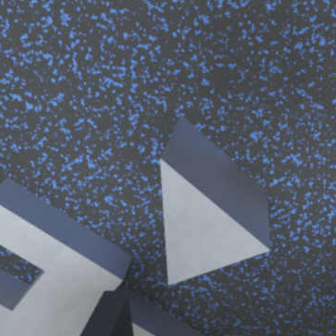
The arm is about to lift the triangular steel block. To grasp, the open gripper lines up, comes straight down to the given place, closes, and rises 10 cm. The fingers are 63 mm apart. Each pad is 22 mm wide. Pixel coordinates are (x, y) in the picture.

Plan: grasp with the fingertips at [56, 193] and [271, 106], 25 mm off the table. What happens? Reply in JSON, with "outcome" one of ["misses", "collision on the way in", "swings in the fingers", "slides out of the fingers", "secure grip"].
{"outcome": "secure grip"}
